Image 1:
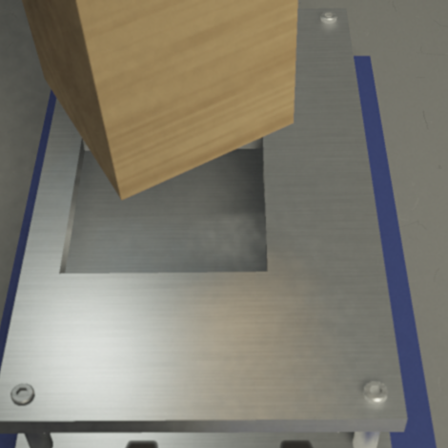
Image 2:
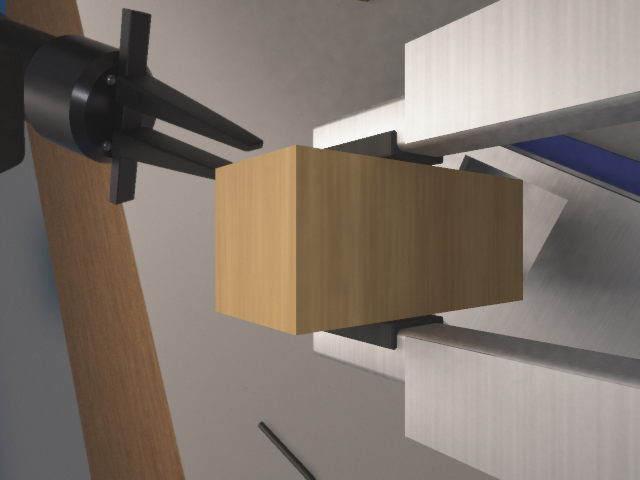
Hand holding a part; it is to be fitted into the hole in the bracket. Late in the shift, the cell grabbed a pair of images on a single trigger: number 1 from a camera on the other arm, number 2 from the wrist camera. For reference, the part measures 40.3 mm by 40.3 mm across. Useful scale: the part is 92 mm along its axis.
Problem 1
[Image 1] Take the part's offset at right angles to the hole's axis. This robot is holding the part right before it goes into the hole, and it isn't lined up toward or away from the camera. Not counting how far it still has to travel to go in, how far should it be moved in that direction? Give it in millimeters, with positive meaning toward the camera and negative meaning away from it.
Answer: +6 mm
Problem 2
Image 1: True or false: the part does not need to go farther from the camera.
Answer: True
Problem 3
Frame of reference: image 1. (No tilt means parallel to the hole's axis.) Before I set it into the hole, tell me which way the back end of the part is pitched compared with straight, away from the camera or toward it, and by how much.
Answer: Toward the camera by 7°
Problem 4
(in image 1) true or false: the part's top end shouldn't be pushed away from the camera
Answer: false
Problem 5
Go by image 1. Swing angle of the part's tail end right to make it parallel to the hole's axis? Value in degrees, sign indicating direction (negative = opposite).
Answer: 2
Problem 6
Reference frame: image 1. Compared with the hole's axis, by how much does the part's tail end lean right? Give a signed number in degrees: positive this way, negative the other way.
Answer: -2
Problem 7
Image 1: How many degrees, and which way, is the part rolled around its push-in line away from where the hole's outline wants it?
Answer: 29° counterclockwise.
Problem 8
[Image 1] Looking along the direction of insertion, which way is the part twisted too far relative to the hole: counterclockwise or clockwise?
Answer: counterclockwise
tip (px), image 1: [165, 100]
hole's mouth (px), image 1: [167, 199]
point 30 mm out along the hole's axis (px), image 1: [157, 95]
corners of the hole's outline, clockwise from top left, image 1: [82, 136], [262, 133], [267, 271], [58, 273]
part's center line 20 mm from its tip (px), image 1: [155, 27]
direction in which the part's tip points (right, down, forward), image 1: [0.05, 0.54, 0.84]
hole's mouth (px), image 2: [487, 226]
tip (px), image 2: [470, 239]
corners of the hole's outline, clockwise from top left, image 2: [465, 154], [567, 200], [511, 302], [425, 246]
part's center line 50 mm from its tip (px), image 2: [372, 239]
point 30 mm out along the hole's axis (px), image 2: [448, 230]
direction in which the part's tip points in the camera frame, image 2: [0.80, 0.00, 0.61]
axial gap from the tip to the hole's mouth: 24 mm
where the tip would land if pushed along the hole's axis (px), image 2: [499, 235]
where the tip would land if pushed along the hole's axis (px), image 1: [172, 180]
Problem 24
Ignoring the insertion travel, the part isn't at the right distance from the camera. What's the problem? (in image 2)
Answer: It's too close to the camera.
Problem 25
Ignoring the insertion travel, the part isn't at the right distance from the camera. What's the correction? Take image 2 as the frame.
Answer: Move it farther from the camera.
